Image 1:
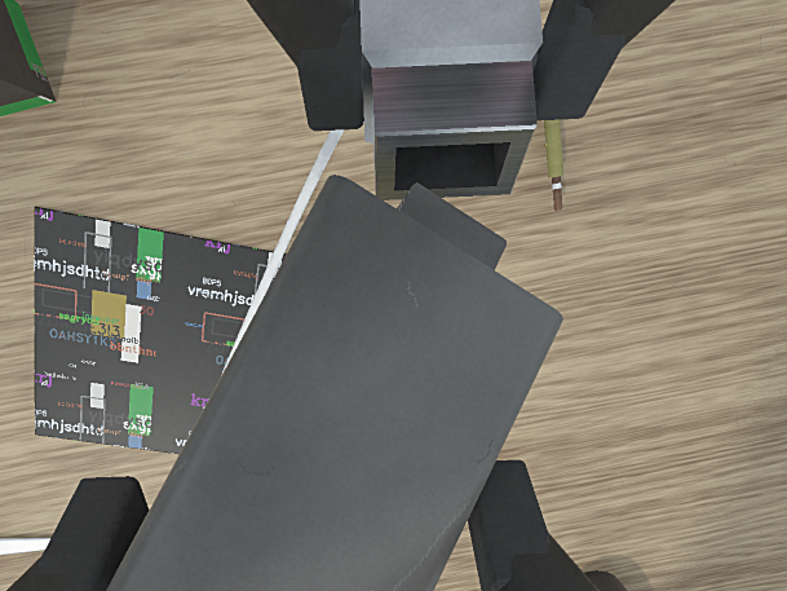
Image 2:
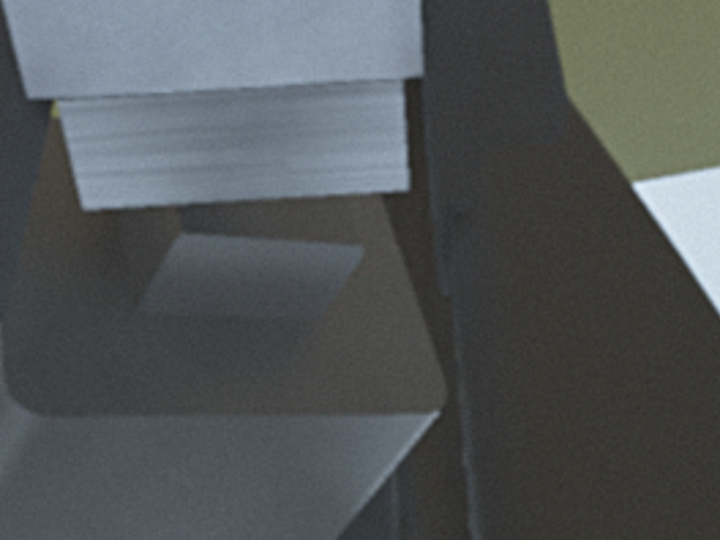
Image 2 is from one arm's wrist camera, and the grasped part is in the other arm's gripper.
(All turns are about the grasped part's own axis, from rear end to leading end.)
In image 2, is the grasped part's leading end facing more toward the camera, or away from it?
toward
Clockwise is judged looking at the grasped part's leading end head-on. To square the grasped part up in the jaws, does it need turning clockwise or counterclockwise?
clockwise
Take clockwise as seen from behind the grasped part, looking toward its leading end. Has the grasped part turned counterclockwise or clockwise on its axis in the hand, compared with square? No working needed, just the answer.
clockwise
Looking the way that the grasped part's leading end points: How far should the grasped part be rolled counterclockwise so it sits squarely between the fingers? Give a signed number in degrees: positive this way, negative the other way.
+16
